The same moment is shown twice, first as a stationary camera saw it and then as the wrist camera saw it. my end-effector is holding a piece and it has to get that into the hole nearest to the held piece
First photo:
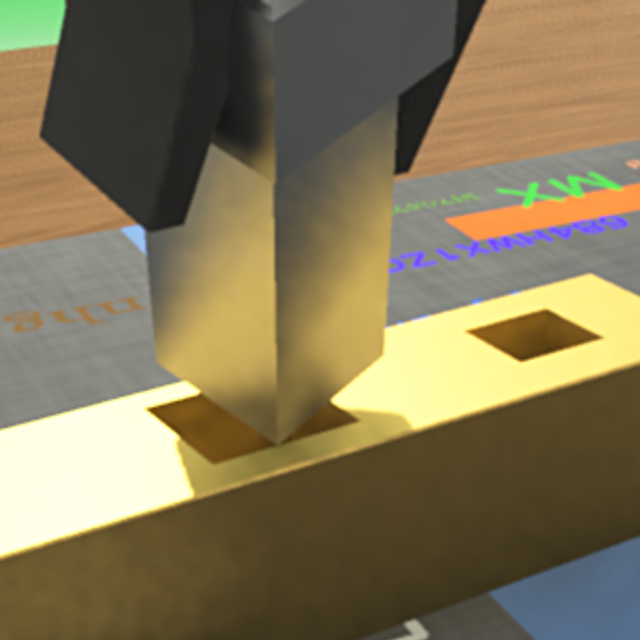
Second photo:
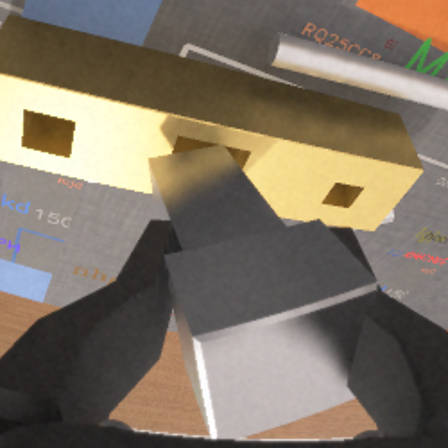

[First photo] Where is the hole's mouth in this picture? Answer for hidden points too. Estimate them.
[251, 414]

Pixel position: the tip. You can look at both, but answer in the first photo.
[271, 363]

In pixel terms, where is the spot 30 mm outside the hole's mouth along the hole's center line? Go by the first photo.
[233, 242]

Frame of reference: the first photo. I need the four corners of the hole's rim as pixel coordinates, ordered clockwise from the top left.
[142, 408], [284, 369], [361, 421], [213, 464]

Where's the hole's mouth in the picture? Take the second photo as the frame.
[204, 169]

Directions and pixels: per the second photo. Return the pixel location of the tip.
[188, 184]

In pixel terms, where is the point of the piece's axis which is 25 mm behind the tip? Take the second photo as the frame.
[207, 220]

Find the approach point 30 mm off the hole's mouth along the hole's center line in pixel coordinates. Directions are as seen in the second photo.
[205, 237]

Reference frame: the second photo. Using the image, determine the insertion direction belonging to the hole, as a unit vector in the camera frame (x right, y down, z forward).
[-0.07, -0.63, 0.77]

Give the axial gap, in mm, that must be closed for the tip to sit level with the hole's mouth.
7.3 mm

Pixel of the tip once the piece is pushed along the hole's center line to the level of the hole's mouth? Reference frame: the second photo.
[189, 169]

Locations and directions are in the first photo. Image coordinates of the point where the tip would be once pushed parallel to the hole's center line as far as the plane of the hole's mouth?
[275, 403]

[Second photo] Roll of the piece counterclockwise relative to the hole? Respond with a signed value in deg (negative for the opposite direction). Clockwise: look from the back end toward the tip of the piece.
19

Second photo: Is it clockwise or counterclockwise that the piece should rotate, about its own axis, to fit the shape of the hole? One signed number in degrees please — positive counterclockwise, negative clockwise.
-19

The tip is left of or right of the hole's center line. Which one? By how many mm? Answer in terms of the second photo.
5.5 mm left

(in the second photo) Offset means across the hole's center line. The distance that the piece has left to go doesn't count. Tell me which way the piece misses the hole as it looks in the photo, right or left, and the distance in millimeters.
Left, 5.5 millimeters

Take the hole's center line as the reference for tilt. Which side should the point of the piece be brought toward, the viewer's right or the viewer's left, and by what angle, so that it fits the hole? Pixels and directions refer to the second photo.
The viewer's right, 14°

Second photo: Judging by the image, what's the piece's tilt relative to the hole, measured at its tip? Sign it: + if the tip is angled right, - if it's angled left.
-14°

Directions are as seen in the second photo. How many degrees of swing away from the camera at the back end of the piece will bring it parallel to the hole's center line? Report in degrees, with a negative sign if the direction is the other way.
21

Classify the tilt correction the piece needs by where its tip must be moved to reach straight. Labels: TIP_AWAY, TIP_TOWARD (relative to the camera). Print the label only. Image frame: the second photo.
TIP_TOWARD

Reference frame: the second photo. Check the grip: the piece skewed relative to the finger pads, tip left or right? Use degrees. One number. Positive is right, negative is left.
-21

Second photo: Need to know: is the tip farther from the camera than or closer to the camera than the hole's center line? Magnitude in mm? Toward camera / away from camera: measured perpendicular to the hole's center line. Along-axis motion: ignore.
0.1 mm closer

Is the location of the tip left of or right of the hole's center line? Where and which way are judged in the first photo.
Right

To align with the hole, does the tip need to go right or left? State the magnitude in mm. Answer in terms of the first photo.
4.2 mm left
